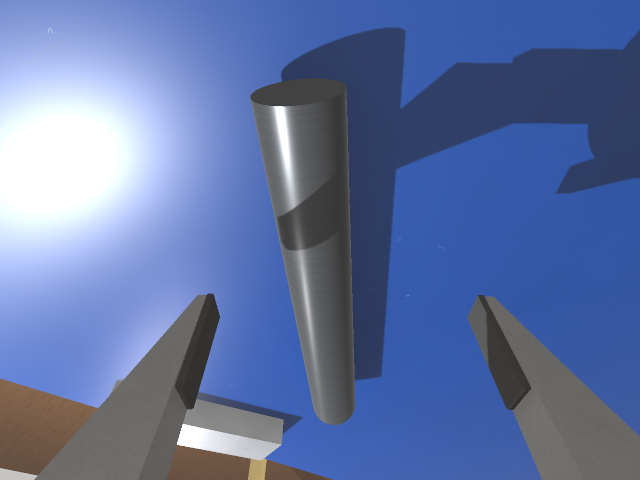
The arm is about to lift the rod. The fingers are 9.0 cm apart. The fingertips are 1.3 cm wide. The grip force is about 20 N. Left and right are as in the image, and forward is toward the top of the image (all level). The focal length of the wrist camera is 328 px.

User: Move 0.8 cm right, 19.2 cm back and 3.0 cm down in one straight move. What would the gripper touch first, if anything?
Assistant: Nothing

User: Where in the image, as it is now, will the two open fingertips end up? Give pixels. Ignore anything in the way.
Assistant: (284, 433) and (398, 434)

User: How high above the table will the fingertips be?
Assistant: 2.0 cm
